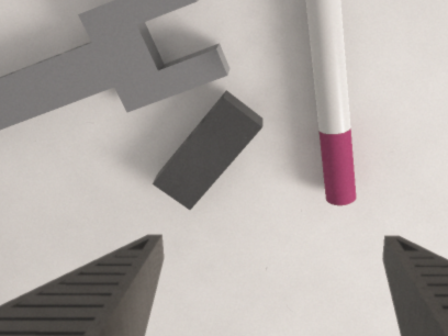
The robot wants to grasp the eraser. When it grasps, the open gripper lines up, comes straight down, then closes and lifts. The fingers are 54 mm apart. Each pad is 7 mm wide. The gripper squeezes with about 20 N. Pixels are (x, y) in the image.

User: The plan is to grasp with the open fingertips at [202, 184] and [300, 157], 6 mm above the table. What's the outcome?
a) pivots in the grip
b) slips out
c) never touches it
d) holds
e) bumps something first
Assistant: e
